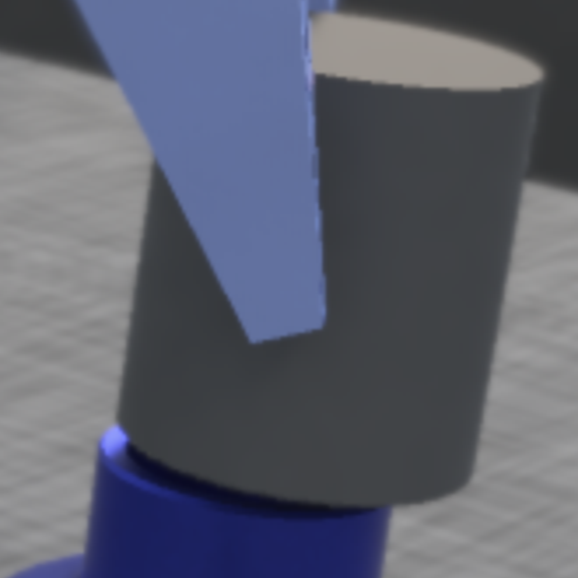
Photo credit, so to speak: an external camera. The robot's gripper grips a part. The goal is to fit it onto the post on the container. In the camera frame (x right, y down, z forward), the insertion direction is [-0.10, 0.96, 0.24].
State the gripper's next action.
Move the part 2.9 mm left. Then slide it straight on.
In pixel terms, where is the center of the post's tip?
[246, 461]
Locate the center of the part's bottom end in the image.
[292, 445]
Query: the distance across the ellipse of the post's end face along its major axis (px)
300 px
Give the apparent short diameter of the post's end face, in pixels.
90 px
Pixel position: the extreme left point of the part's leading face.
[115, 416]
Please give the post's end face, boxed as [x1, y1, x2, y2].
[97, 414, 395, 513]
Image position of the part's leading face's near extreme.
[286, 501]
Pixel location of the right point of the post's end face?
[396, 484]
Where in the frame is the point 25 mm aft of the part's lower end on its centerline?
[350, 78]
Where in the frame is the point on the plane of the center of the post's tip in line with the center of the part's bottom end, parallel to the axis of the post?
[289, 467]
